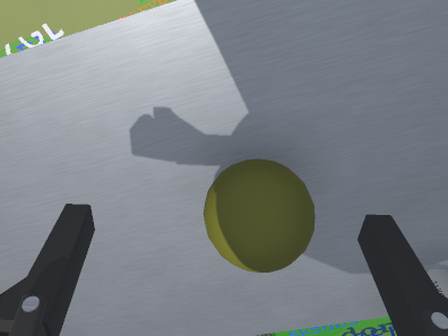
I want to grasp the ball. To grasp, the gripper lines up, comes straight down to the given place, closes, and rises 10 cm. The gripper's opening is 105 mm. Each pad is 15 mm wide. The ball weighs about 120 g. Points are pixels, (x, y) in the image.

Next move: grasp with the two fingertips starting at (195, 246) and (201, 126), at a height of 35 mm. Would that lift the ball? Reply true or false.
false
